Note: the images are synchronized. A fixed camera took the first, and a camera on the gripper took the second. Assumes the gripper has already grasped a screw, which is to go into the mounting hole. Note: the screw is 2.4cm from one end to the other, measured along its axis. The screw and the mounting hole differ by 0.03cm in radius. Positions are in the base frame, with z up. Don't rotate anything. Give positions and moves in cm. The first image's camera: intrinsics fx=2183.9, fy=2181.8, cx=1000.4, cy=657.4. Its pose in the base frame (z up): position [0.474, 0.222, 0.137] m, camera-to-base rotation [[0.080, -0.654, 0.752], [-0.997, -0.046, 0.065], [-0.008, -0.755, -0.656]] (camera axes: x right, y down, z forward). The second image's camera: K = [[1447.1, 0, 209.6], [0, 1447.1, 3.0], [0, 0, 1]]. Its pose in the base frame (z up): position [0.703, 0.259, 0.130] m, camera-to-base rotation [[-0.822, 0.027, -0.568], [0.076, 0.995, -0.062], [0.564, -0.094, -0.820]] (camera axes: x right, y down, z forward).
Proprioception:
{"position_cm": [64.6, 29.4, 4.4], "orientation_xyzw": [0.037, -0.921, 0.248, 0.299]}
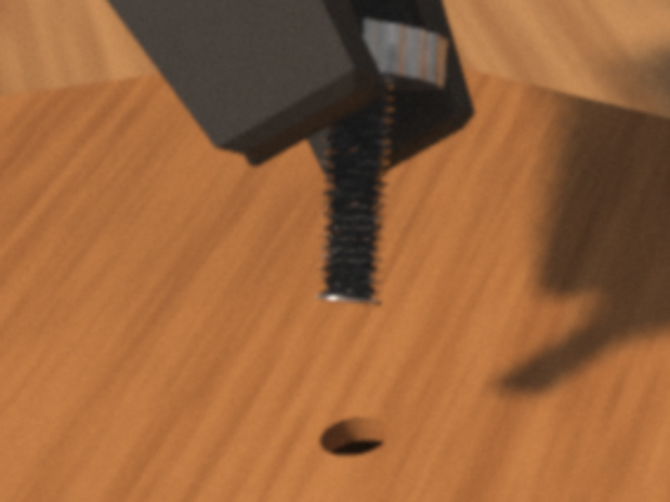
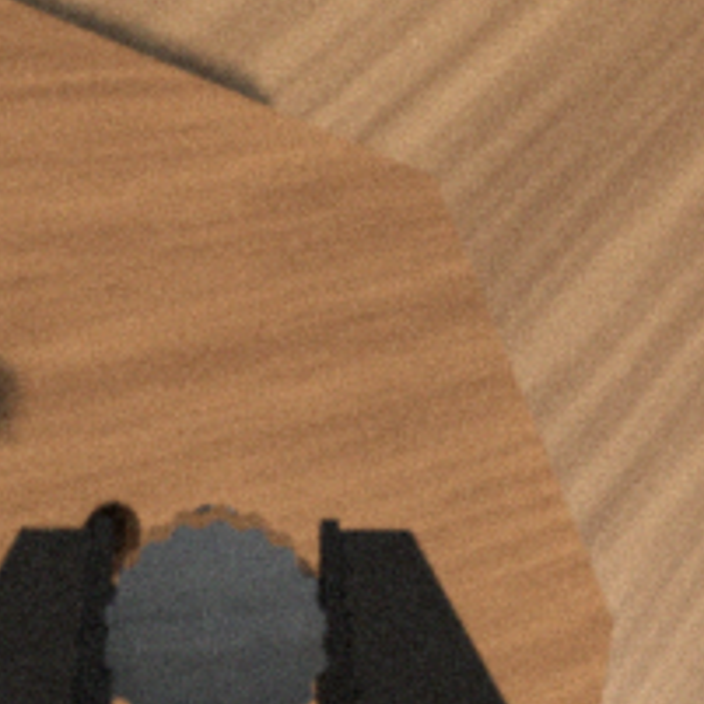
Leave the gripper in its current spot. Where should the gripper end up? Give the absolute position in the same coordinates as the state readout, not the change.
[64.6, 29.4, 4.4]

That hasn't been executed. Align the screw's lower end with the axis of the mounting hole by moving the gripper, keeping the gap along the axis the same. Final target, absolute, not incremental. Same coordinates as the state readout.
[64.7, 29.7, 4.4]
